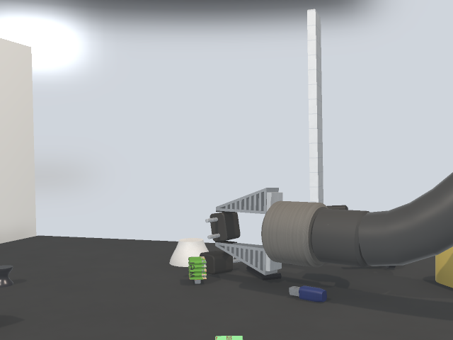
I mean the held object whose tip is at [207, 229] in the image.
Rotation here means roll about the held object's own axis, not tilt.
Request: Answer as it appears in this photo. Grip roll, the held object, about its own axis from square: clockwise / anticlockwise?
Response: Anticlockwise

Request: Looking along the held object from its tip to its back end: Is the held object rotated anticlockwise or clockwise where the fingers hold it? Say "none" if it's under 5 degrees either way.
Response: Anticlockwise

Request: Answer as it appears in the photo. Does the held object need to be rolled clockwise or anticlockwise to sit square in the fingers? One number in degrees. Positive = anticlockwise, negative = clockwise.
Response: -9

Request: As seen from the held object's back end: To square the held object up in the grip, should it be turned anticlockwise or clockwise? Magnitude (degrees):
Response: Anticlockwise, 9 degrees
